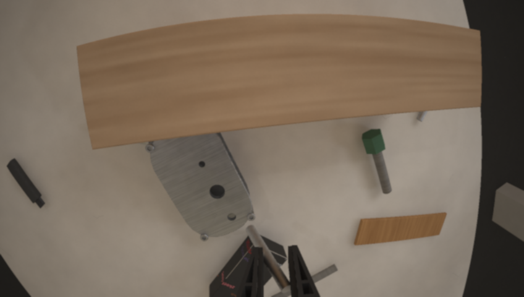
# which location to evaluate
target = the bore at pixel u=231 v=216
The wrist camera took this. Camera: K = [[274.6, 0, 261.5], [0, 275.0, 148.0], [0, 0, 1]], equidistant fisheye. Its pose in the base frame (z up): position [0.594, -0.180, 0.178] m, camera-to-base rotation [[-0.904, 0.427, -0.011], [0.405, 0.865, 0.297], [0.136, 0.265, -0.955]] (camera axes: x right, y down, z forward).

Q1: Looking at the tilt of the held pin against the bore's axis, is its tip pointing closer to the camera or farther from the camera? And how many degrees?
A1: 14 degrees closer
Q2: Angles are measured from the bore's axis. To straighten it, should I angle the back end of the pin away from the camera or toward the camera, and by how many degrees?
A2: Toward the camera, 14 degrees
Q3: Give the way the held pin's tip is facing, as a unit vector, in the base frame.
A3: [0.17, -0.31, -0.93]
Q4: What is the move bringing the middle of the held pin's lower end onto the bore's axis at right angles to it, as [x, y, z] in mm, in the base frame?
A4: [11.9, 3.2, 0.0]
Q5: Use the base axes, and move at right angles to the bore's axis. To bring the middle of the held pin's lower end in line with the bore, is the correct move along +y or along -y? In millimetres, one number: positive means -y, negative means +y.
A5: -3.2
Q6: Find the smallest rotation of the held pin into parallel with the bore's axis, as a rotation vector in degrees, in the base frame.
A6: [18, 10, 0]
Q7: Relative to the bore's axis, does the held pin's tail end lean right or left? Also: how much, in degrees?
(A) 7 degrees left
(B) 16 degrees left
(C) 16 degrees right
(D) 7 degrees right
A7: C
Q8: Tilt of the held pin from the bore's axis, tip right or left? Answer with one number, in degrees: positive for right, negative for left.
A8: -16
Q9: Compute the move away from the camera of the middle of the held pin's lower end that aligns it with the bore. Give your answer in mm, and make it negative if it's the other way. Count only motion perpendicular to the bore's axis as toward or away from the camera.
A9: 7.0
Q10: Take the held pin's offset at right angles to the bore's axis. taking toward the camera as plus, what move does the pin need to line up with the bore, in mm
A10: -7.0 mm
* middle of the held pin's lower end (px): (250, 228)
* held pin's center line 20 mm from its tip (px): (265, 253)
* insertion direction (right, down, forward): [-0.14, -0.26, 0.95]
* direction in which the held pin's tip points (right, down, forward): [-0.41, -0.44, 0.80]
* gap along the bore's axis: 28.1 mm
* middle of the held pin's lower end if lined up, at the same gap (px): (233, 241)
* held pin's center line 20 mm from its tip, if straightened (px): (254, 249)
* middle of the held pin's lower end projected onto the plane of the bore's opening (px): (245, 205)
